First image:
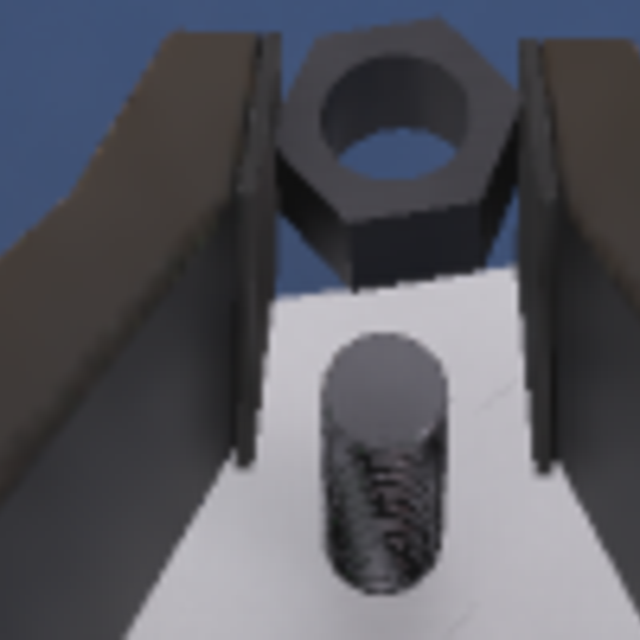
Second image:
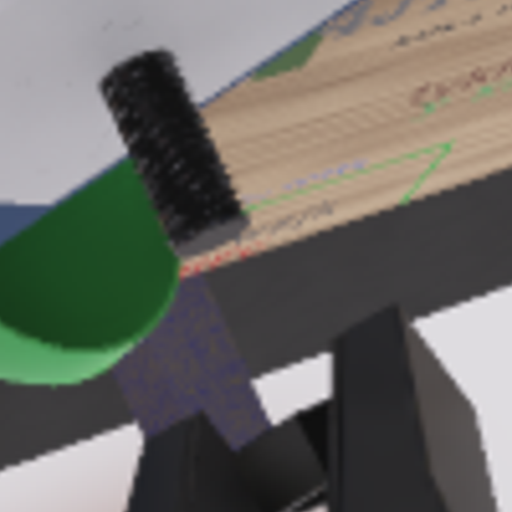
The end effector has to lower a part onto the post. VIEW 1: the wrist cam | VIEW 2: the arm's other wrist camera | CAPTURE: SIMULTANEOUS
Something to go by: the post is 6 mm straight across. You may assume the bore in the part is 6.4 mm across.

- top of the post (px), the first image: (385, 388)
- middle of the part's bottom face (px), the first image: (400, 191)
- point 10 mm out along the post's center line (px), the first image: (386, 264)
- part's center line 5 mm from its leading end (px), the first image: (395, 117)
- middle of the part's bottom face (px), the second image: (296, 424)
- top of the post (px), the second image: (213, 239)
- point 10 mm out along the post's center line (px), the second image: (273, 370)
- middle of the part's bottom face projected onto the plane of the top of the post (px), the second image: (213, 244)
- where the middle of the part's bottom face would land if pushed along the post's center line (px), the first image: (397, 364)

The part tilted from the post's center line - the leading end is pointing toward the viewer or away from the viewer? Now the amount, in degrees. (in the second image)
toward, 2 degrees

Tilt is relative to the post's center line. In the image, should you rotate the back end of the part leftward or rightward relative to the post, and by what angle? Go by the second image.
Leftward, 4°

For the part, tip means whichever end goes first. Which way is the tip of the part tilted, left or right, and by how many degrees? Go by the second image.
Left, 4 degrees

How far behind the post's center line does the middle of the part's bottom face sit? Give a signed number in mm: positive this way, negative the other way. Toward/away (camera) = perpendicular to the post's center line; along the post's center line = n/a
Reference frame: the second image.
1.3

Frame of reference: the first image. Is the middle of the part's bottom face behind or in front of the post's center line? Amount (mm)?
behind, 1.2 mm

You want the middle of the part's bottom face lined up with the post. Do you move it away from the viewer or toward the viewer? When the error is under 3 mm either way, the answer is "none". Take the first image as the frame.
none
